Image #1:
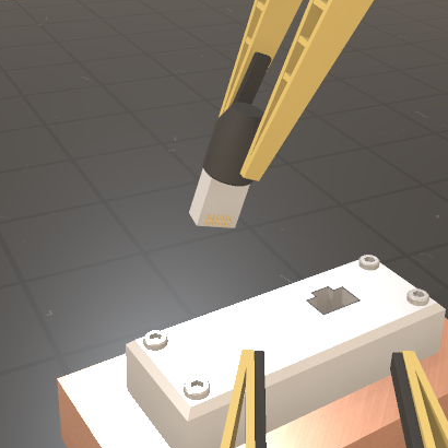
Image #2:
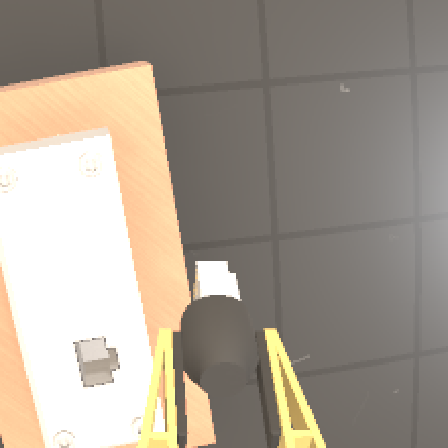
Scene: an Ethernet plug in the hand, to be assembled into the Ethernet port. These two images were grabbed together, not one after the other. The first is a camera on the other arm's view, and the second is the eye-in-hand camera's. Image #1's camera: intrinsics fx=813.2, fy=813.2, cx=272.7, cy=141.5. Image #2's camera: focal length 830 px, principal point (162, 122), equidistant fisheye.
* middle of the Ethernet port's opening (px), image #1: (333, 300)
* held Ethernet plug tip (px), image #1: (211, 221)
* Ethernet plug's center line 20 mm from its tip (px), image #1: (232, 157)
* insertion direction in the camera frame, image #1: [-0.05, 0.91, 0.41]
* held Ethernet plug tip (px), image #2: (209, 282)
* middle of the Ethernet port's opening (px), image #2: (94, 362)
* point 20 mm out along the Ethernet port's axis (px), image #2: (96, 397)
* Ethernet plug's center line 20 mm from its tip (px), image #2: (217, 335)
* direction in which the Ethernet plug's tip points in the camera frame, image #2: [-0.03, -0.37, 0.93]
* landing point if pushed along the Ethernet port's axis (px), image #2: (199, 261)
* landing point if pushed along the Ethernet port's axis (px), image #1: (210, 270)

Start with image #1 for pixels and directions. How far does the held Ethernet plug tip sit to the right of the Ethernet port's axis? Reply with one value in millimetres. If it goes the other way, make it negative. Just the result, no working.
-34.3

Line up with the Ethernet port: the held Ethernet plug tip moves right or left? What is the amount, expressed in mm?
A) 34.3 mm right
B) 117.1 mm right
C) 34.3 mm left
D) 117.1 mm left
A

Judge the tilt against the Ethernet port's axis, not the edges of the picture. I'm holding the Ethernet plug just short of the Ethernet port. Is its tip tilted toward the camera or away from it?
Toward the camera.

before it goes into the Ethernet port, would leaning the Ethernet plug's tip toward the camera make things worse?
yes

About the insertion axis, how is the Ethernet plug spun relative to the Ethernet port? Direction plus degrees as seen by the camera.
CW 11°

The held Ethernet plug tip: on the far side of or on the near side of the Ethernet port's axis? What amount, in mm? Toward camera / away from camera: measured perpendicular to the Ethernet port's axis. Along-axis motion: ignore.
11.6 mm to the far side

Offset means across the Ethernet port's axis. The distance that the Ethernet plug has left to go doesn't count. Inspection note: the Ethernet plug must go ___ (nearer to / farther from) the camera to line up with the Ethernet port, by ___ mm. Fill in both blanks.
Nearer to, 11.6 mm

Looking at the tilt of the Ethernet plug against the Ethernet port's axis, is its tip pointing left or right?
left

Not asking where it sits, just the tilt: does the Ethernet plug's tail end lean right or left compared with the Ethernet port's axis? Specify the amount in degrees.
15° right

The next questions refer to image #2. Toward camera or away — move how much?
19.1 mm away from the camera.
